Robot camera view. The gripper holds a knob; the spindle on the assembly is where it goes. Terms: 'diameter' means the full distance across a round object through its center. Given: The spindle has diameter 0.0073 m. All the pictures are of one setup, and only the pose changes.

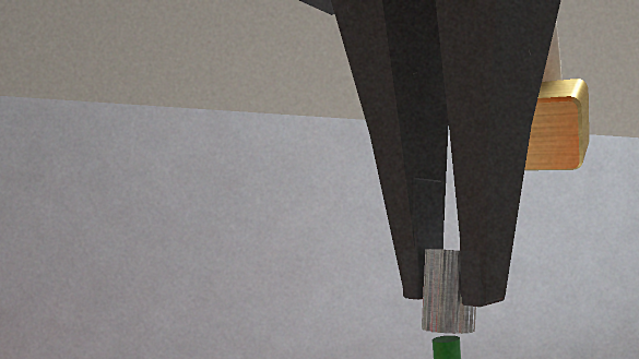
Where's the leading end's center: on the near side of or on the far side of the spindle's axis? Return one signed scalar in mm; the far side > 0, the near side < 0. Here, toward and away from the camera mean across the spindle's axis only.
1.4

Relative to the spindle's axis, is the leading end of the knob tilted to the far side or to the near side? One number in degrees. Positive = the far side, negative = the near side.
-5

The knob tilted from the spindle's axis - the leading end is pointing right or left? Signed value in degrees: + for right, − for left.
-7

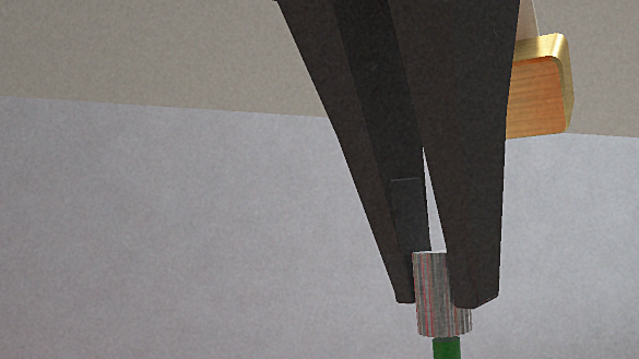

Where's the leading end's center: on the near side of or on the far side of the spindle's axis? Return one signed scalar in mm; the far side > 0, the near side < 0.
0.0

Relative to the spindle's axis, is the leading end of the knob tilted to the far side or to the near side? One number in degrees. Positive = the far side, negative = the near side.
0

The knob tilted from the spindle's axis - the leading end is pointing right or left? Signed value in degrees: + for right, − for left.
0

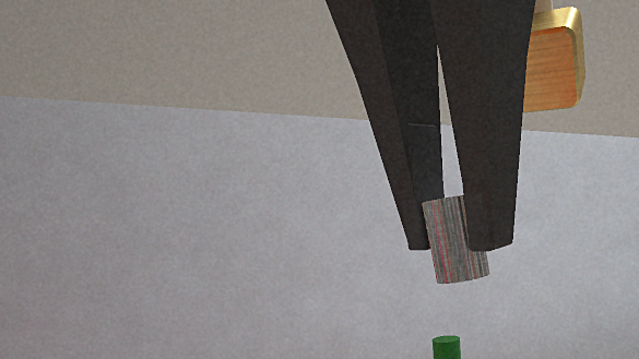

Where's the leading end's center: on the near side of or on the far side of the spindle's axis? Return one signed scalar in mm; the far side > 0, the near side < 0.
2.6

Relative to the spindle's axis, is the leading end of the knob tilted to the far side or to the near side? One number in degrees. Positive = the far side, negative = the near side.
1

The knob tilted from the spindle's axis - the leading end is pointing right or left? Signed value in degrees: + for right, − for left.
7

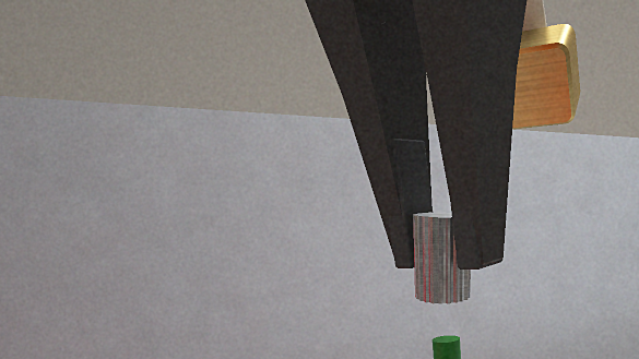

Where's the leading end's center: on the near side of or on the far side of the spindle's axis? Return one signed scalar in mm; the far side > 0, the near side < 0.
0.0

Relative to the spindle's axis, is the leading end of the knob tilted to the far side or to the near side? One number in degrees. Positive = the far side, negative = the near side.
7

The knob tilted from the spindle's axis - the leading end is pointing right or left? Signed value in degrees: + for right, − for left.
-3

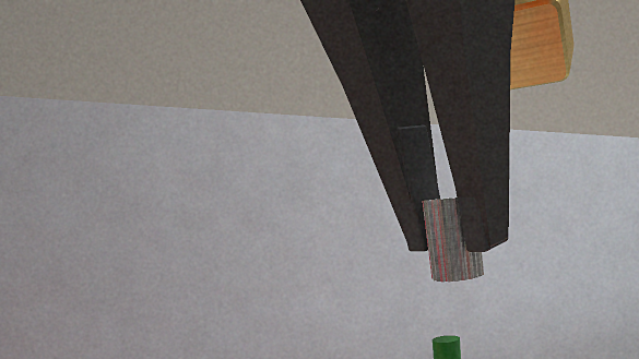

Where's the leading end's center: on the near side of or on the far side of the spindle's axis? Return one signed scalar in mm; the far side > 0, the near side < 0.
5.9

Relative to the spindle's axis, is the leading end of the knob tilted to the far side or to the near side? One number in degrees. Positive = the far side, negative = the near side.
4

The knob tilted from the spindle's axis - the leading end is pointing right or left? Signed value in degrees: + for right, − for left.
3

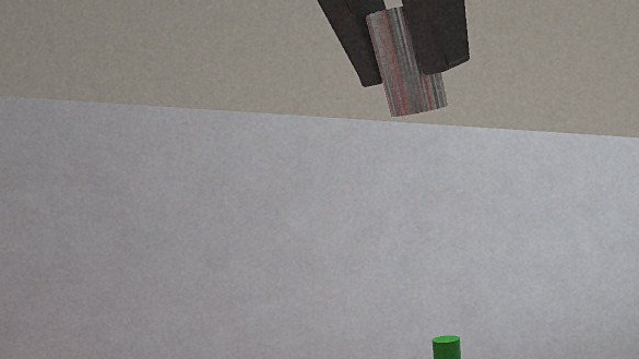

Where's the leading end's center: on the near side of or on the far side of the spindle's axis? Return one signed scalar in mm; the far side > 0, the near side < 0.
2.4

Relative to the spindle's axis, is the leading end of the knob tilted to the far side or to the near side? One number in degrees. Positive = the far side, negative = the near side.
18

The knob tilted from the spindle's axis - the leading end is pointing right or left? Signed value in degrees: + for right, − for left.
9

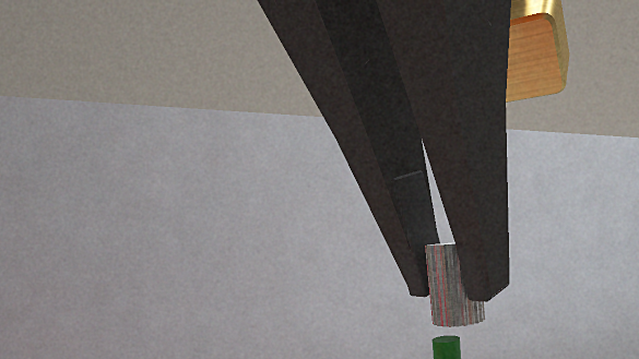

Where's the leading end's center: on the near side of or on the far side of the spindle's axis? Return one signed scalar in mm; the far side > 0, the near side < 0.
2.8

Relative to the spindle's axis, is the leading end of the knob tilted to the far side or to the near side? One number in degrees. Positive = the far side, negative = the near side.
0

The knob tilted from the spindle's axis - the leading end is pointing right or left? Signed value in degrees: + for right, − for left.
1

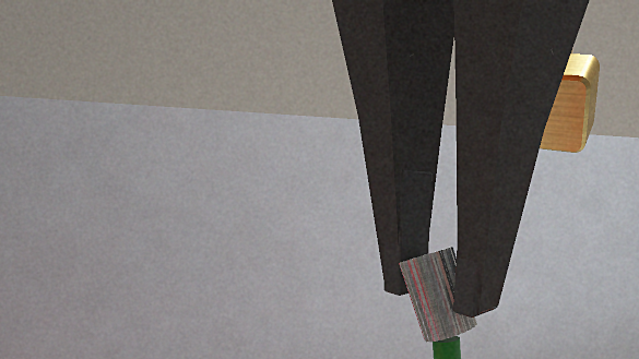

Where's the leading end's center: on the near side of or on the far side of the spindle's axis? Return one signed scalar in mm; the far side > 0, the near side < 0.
-1.8

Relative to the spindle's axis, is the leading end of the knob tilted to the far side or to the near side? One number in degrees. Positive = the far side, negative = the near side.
-2

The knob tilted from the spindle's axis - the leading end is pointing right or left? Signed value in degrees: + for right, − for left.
14
